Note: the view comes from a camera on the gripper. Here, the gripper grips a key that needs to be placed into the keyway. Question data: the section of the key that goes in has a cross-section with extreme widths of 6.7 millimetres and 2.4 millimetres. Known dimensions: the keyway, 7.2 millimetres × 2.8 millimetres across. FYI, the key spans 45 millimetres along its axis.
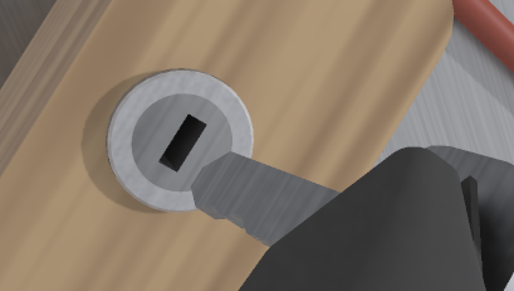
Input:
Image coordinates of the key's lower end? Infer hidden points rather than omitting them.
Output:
(206, 183)
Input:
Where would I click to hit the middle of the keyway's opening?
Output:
(182, 143)
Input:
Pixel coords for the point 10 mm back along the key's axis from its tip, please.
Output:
(255, 205)
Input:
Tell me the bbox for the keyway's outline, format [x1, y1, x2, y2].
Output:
[158, 113, 207, 172]
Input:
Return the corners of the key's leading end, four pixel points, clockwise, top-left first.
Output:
(202, 167), (221, 180), (210, 198), (190, 186)
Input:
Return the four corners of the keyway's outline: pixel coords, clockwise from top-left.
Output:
(188, 113), (207, 124), (177, 172), (158, 161)
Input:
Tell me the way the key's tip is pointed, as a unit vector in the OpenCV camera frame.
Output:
[-0.58, -0.16, 0.80]
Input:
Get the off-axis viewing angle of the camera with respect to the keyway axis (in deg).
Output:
16 deg
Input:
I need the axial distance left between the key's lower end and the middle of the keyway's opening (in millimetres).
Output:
41.5 mm
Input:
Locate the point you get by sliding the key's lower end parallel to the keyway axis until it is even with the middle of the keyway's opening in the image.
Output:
(142, 103)
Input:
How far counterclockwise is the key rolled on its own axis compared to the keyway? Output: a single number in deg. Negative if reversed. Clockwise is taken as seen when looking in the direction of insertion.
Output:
-4
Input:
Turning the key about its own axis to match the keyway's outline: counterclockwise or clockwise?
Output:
Counterclockwise
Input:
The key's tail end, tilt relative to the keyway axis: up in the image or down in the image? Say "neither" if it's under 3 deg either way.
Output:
neither
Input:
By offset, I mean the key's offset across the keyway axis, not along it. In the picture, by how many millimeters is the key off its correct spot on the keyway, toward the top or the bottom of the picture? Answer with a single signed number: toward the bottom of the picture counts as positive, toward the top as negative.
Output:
-5.5 mm
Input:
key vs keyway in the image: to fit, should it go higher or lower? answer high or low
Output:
low
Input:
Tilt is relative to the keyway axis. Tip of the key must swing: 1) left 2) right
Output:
2
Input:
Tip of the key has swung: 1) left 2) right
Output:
1
